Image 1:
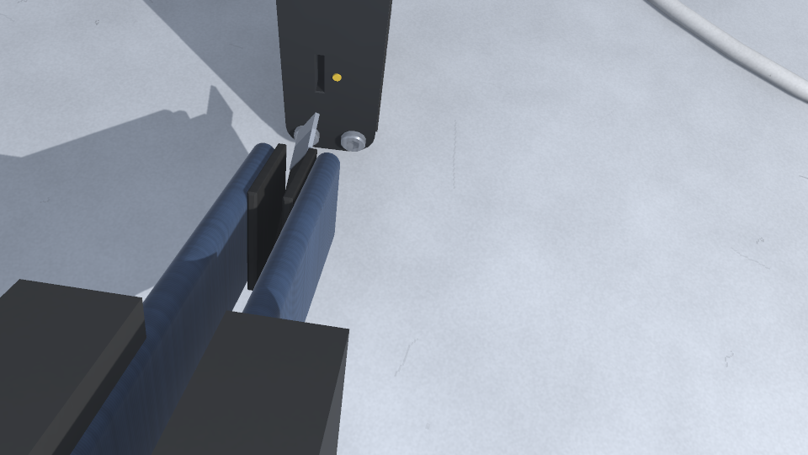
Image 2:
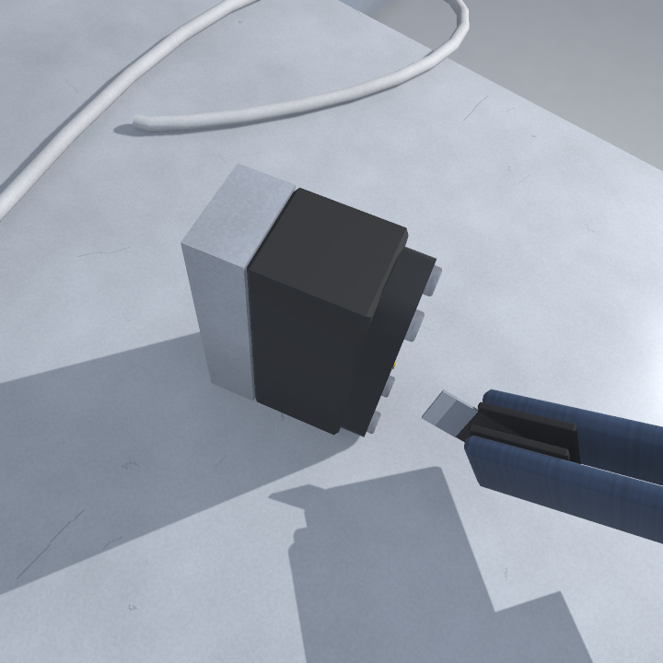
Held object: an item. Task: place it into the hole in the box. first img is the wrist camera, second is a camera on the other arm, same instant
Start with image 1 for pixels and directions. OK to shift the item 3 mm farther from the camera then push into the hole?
Not yet. That move goes the wrong way. Swing the item's back end 2° right and 10° closer to the camera, pivoting on its tip. Twist it 24° counterclockwise, as seen from its back end. Move the item 3 mm closer to the camera. Then guide it straight in.
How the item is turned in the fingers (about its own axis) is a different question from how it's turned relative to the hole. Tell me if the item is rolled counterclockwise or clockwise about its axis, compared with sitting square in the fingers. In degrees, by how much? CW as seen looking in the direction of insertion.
clockwise, 27°
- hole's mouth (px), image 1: (319, 74)
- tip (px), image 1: (308, 123)
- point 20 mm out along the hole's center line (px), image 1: (307, 142)
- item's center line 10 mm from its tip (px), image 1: (299, 162)
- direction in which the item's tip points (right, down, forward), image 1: [0.14, -0.92, 0.37]
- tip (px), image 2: (432, 404)
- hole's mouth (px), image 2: (388, 378)
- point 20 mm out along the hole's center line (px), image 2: (462, 409)
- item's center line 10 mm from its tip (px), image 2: (466, 423)
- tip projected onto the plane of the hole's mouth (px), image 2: (385, 384)
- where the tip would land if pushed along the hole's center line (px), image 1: (316, 81)
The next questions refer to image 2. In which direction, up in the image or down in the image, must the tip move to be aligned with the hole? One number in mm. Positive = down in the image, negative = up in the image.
-2
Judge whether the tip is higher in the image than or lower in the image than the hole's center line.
lower
